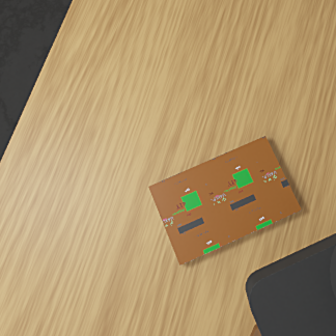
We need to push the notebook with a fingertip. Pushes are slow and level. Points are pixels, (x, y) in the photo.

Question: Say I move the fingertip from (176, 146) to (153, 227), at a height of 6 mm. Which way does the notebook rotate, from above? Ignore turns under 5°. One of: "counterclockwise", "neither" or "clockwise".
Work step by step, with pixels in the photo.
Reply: In the photo, it goes mostly down.
The center of mass is at (224, 198).
The push's line passes left of the center of mass.
Pushing down, left of the center of mass, turns it counterclockwise.
Answer: counterclockwise
